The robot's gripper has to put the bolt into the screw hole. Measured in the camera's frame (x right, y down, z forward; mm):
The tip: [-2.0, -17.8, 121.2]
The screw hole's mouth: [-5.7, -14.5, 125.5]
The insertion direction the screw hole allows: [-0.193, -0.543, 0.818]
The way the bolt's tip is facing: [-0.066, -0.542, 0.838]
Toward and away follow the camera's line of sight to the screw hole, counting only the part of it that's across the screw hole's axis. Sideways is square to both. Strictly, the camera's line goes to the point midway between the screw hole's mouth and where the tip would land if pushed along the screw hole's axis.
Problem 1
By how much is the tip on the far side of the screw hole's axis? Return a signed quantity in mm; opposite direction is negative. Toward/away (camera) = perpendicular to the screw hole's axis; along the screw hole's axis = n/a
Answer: -3.9

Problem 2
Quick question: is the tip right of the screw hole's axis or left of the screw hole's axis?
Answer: Right

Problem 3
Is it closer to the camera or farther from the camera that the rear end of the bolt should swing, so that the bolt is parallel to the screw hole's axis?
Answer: Farther

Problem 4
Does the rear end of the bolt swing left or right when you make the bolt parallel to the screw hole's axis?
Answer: Right
